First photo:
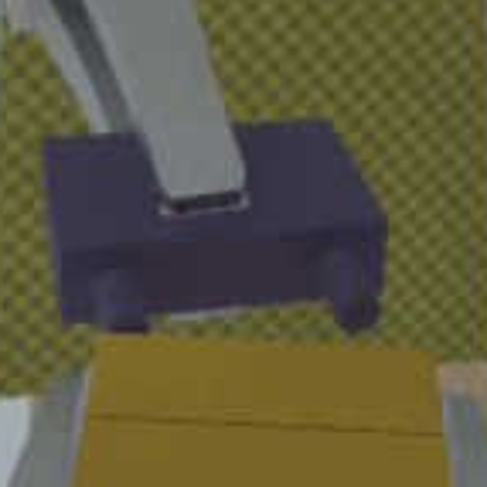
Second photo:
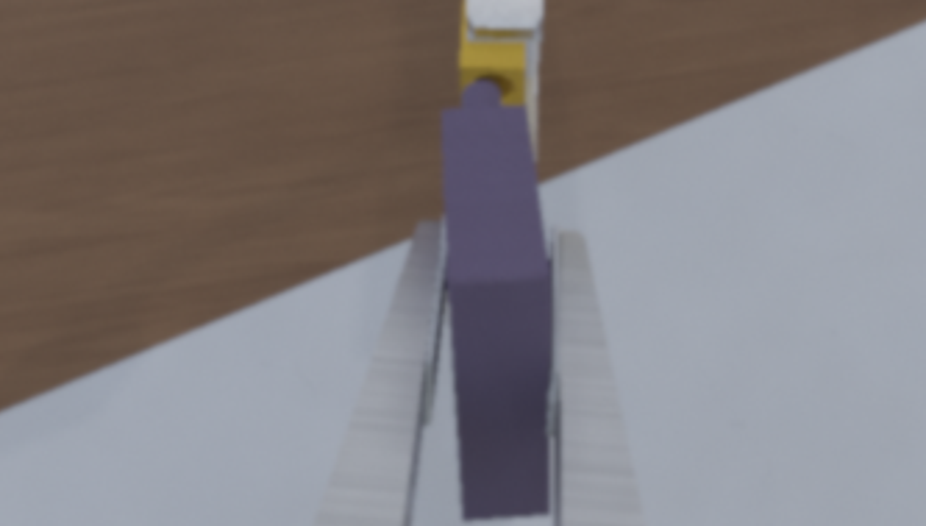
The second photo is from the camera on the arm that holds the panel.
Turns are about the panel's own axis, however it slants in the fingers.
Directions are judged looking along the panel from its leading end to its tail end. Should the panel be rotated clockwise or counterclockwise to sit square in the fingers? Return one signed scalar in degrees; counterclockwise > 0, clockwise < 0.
4

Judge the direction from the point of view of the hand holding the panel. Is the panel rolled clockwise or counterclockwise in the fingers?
Counterclockwise

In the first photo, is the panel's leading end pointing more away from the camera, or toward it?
Toward

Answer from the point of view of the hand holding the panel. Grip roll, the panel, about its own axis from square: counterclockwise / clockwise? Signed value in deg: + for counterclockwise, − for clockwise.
4

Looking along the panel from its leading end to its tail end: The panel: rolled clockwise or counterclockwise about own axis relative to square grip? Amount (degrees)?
4° clockwise
